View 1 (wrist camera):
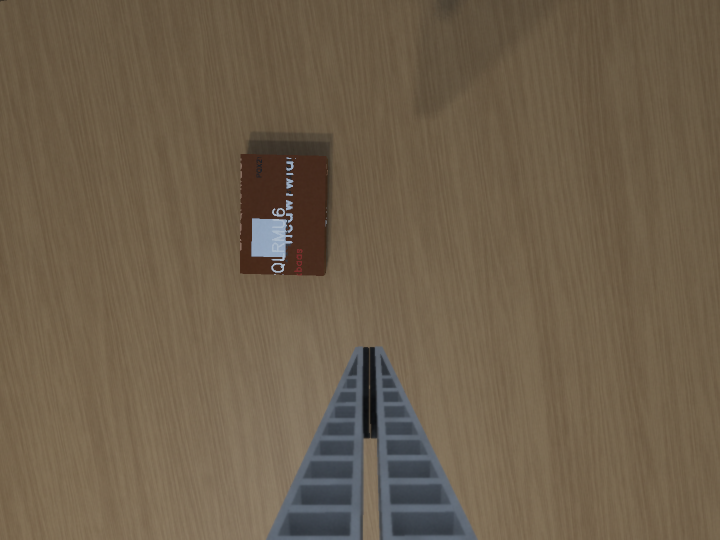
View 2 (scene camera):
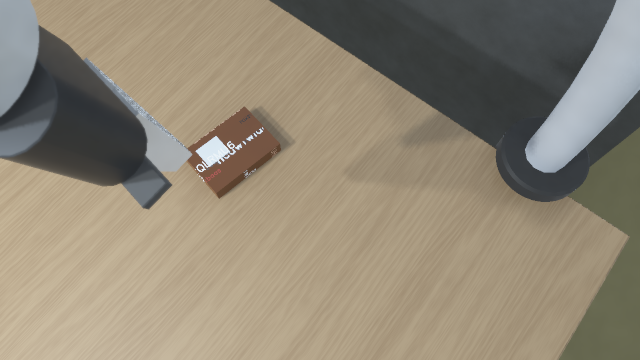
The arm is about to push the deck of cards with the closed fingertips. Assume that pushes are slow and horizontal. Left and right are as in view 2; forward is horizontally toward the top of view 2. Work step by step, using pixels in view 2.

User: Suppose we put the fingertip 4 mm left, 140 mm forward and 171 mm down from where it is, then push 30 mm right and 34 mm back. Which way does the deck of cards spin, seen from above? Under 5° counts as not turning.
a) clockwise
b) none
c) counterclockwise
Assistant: Center of mass: (232, 151)
Path: (228, 105) to (255, 133)
Looking along the push, its line passes 31 mm left of the center of mass.
Pushing on the left turns it clockwise.
Answer: a
